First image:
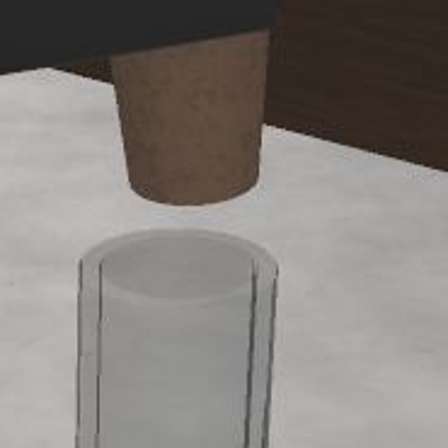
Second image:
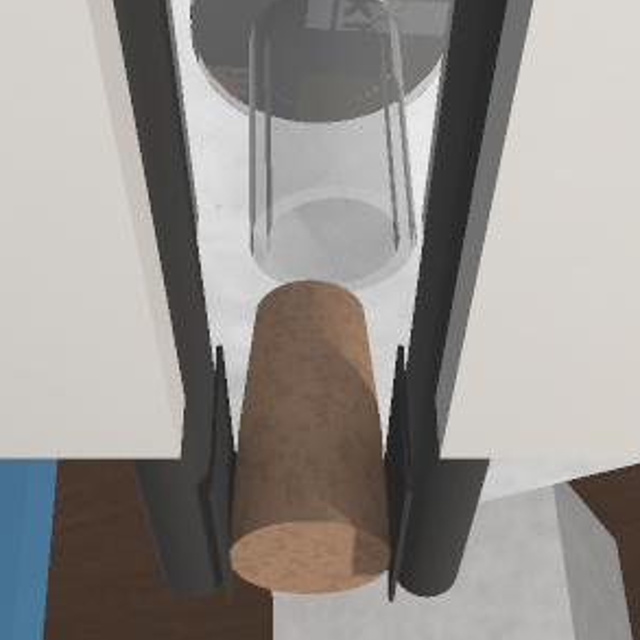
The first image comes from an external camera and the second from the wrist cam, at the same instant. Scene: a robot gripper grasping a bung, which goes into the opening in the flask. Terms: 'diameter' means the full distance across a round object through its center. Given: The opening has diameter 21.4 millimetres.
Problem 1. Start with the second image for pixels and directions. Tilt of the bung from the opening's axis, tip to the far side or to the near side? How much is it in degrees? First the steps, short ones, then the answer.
If it were straight, the bung would be seen about 55° from end-on
It's seen about 50° from end-on
Its back end leans 55 - 50 = 5° to the near side, so its tip points to the far side
Answer: Far side, 5°
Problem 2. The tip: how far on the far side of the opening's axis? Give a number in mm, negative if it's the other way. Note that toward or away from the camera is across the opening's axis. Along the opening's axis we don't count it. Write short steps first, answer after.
The second image: tip at [310, 317], opening at [333, 243]
The first image: tip at [194, 178], opening at [179, 266]
Let g be the gap along the axis, d the offset away from the second image's camera, and s the offset to the right in the second image
s ≈ -4.1 mm
In the second image it looks 11.0 mm out along the axis: 0.78 g + 0.63 d + 0.01 s = 11.0
In the first image it looks 1.5 mm across the axis (right is positive): 0.9 d - 0.43 s = 1.5
Solving: g = 14.4 mm, d = -0.3 mm
Answer: -0.3
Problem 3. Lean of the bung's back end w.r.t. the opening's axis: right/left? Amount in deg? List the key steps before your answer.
Tip at [310, 317]
30 mm back along its center line: [310, 481]
If it were straight, that would be at [316, 490]
The difference has a component of 5.5 px left
At about 7.03 px/mm, that's 5.5 / 7.03 = 0.8 mm
Its back end leans asin(0.8 / 30) = 2° that way, so its tip points right
Answer: Left, 2°
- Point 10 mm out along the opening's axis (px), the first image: [181, 198]
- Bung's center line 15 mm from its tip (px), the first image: [190, 72]
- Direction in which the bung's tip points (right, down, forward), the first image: [-0.02, 0.94, 0.35]
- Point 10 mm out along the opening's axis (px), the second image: [335, 294]
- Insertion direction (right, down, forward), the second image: [-0.03, -0.91, 0.42]
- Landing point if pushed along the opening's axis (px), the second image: [307, 243]
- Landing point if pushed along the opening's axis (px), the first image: [190, 278]
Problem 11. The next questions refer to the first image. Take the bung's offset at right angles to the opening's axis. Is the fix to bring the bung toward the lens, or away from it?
Away from the lens, 3.9 mm.
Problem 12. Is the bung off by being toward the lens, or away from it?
Toward the lens, 3.9 mm.
